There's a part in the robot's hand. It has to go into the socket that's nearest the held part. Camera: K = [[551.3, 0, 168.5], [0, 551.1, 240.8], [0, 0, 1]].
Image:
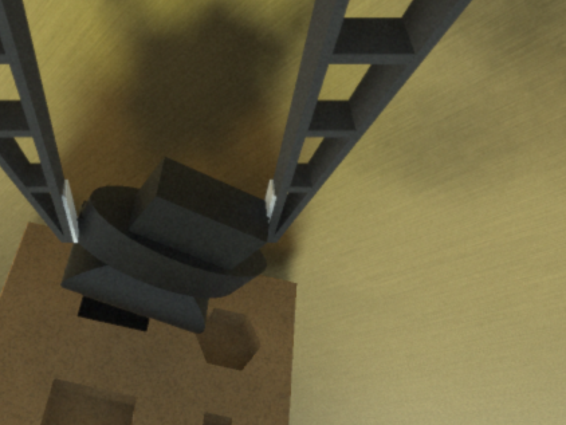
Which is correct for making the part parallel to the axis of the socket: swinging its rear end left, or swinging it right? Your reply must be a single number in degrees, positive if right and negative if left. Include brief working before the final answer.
Leading end at x=117, y=296
50 mm back along its center line: x=175, y=239
If it were straight, that would be at x=129, y=224
The difference has a component of 48.2 px right
At about 3.36 px/mm, that's 48.2 / 3.36 = 14.3 mm
Its rear end leans asin(14.3 / 50) = 17° that way, so its leading end points left
Answer: -17

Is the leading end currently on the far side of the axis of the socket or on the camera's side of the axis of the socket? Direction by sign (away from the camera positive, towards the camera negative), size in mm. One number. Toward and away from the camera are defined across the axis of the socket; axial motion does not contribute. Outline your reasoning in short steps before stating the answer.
Leading end at x=117, y=296, socket at x=114, y=312
Gap along the axis ≈ 14.3 mm
Pushed straight in, it lands at x=114, y=311
Its miss has a component of 1.0 px away from the camera
Scale that way ≈ 2.34 px/mm
Offset = 1.0 / 2.34 = 0.4 mm
Answer: 0.4

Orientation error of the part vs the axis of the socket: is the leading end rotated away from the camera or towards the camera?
Away

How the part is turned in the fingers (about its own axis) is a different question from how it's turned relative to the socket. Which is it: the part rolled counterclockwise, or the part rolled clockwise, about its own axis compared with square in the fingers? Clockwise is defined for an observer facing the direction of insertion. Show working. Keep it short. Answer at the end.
Across its leading end, its midline runs from x=85, y=285 to x=148, y=307
Square in the fingers, that would run from x=84, y=290 to x=148, y=301
So it's rolled about 10° clockwise
Answer: Clockwise

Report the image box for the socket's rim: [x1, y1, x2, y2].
[76, 294, 151, 332]

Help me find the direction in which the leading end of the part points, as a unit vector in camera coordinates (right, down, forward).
[-0.42, 0.42, 0.80]
